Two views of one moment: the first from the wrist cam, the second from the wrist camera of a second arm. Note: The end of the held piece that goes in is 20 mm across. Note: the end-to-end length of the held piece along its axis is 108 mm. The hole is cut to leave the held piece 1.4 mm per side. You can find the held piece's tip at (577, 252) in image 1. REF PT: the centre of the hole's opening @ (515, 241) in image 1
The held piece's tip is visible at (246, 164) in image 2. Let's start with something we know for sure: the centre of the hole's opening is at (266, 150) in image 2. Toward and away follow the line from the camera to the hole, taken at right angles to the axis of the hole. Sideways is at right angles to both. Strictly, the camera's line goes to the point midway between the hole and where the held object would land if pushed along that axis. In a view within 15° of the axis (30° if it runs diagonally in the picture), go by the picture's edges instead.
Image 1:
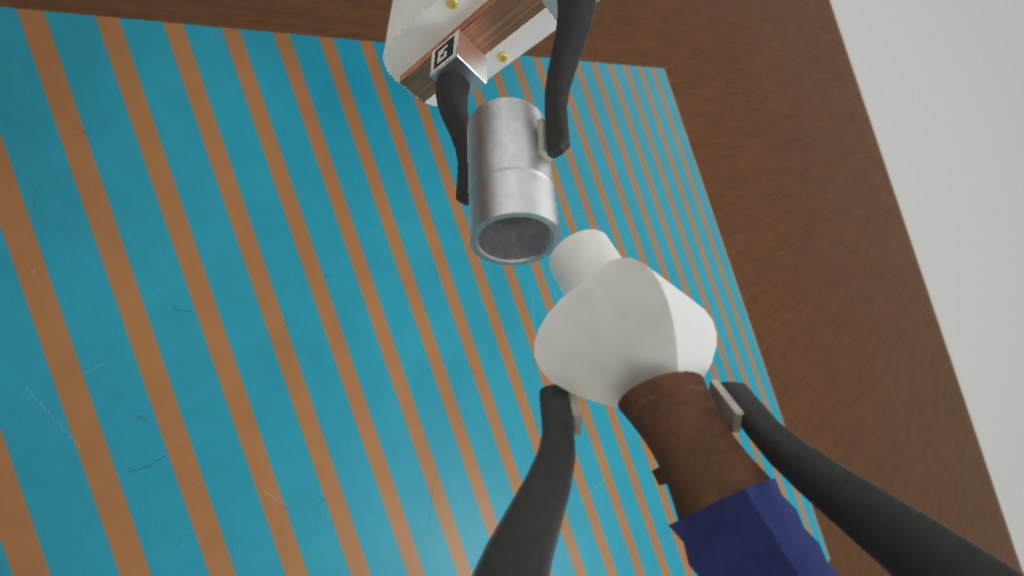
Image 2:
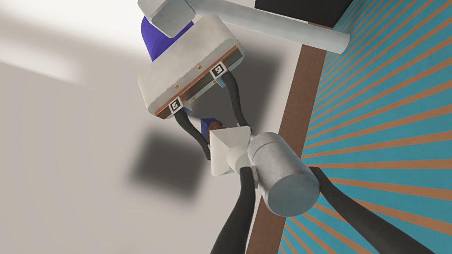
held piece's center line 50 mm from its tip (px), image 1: (663, 395)
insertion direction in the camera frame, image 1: [-0.07, -0.87, 0.48]
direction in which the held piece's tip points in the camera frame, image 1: [-0.36, -0.76, 0.54]
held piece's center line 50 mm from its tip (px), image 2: (223, 144)
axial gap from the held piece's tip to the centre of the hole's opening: 3.9 mm
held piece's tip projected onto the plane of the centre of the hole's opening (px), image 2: (247, 167)
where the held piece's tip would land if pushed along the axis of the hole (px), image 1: (575, 241)

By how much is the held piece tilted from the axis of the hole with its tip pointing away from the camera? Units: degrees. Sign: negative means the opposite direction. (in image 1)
4

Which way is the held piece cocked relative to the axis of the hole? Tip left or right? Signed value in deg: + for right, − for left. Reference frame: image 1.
-18

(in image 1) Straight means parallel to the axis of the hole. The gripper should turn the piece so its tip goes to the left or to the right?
So the tip goes to the right.

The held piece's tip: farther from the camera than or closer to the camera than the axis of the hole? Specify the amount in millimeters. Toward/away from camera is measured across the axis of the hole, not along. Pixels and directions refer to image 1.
farther, 4.5 mm

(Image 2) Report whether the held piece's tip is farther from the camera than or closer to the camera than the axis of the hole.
farther

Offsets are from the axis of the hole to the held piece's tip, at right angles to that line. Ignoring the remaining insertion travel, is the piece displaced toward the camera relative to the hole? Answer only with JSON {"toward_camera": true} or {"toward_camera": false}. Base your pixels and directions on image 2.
{"toward_camera": false}
